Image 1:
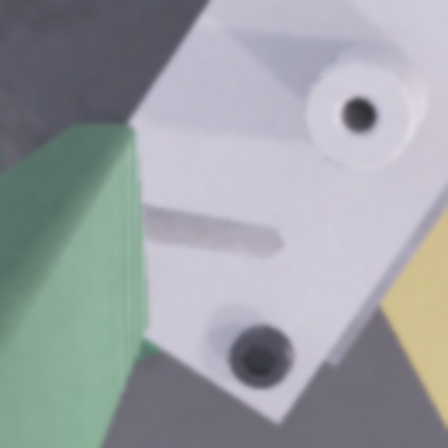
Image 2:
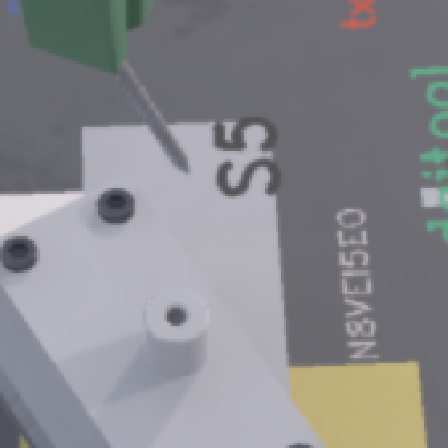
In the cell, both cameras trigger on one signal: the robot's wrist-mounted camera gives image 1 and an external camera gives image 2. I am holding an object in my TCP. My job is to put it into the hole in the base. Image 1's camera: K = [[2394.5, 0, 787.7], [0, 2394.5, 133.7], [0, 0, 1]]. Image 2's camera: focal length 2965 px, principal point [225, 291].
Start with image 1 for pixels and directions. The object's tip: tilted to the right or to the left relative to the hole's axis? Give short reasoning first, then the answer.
Tip at [283, 245]
20 mm back along its center line: [191, 230]
If it were straight, that would be at [233, 312]
The difference has a component of 41.7 px to the left
At about 13.5 px/mm, that's 41.7 / 13.5 = 3.1 mm
Its tail end leans asin(3.1 / 20) = 9° that way, so its tip points to the right
So: Right

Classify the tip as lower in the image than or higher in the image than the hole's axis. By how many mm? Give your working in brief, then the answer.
Tip at [283, 245], hole at [357, 116]
Gap along the axis ≈ 41.9 mm
Pushed straight in, it lands at [360, 140]
Its miss has a component of 23.9 px toward the bottom of the picture
Scale that way ≈ 9.83 px/mm
Offset = 23.9 / 9.83 = 2.4 mm
So: 2.4 mm lower

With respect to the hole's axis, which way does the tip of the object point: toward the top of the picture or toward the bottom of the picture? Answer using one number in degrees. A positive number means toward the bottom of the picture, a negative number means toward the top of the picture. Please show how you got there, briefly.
Tip at [283, 245]
20 mm back along its center line: [191, 230]
If it were straight, that would be at [233, 312]
The difference has a component of 78.3 px toward the top of the picture
At about 13.01 px/mm, that's 78.3 / 13.01 = 6.0 mm
Its tail end leans asin(6.0 / 20) = 17° that way, so its tip points toward the bottom of the picture
So: 17
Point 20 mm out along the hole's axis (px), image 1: [324, 159]
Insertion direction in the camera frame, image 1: [-0.02, -0.20, 0.98]
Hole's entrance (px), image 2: [176, 315]
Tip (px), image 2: [188, 174]
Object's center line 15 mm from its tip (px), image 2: [154, 122]
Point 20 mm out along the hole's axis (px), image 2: [175, 248]
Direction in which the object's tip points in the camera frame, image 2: [0.33, 0.49, 0.80]
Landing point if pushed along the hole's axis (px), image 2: [189, 319]
